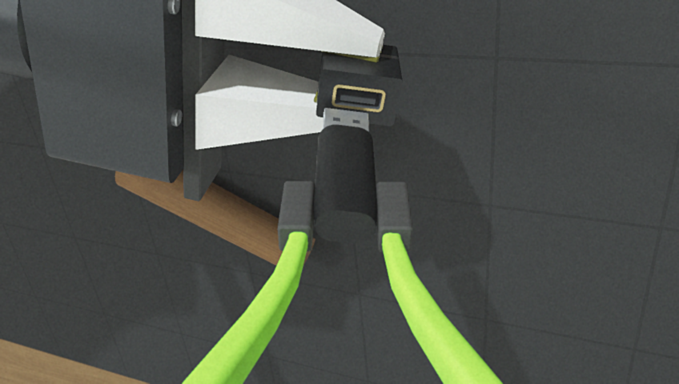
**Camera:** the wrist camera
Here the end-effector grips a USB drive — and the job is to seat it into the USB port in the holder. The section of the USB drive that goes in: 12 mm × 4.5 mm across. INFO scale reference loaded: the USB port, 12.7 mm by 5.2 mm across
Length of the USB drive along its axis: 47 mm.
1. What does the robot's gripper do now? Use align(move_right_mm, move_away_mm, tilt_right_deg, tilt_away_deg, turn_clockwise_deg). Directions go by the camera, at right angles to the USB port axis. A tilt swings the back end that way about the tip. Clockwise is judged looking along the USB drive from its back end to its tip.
align(3.7, -4.1, 0, 0, 0)

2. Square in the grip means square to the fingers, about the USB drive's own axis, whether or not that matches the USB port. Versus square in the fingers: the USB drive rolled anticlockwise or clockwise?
Clockwise

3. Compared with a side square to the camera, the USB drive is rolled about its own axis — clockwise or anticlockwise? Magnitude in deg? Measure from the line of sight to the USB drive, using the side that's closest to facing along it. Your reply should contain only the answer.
8 degrees clockwise

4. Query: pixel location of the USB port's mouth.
(358, 98)

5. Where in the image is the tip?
(345, 117)

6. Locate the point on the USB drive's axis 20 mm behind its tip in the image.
(345, 157)

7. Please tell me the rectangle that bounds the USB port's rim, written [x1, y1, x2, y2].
[334, 86, 383, 109]

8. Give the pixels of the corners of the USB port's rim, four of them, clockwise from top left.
(336, 86), (383, 92), (379, 109), (334, 104)

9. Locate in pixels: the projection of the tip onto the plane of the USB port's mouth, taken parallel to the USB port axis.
(345, 111)

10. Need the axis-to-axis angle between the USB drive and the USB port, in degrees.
0
